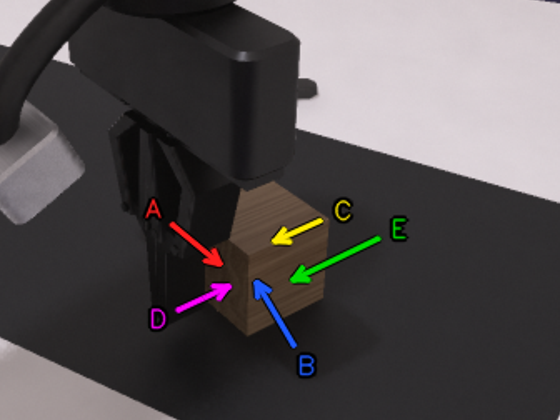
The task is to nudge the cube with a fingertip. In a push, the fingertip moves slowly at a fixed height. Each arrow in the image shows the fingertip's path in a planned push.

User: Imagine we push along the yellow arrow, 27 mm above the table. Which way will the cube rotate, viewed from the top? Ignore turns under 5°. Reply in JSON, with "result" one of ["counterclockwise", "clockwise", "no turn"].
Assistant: {"result": "no turn"}
